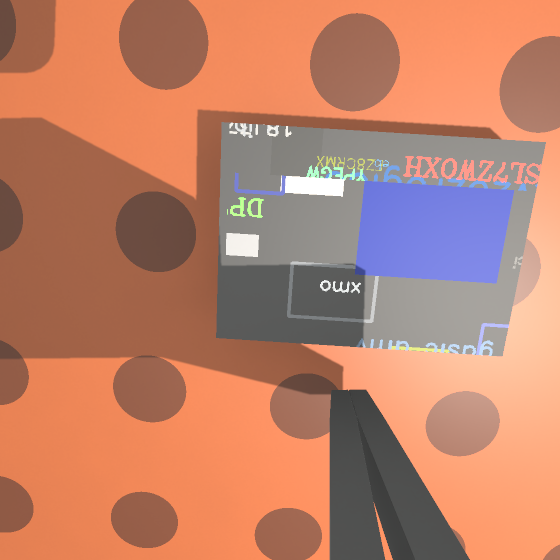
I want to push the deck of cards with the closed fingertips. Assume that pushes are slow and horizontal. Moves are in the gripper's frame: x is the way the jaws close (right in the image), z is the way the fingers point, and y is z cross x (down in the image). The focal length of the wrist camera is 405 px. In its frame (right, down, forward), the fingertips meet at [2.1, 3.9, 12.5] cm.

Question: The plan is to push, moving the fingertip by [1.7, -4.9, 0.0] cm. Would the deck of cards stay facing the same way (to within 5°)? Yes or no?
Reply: No

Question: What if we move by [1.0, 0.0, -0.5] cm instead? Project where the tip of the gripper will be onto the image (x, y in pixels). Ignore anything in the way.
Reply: [382, 412]

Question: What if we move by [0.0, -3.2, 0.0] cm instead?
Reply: [350, 306]

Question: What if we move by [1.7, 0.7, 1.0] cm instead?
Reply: [394, 405]

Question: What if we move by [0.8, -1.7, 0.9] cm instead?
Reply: [370, 340]

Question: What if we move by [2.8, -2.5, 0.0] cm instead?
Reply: [445, 326]
